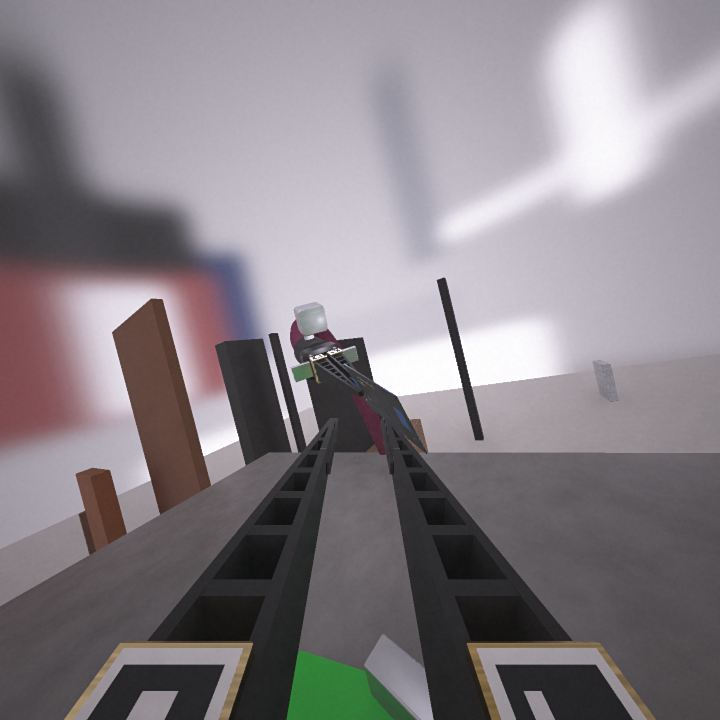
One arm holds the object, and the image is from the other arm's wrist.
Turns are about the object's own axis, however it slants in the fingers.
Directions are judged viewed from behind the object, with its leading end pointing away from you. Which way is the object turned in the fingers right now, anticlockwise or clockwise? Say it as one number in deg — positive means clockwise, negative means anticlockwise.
+17

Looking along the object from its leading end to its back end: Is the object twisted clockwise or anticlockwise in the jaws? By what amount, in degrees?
17 degrees anticlockwise

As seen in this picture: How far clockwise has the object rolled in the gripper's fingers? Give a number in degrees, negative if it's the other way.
-17

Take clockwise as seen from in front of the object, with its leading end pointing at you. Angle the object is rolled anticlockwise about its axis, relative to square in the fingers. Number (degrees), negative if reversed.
+17

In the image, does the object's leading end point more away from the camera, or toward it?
Toward
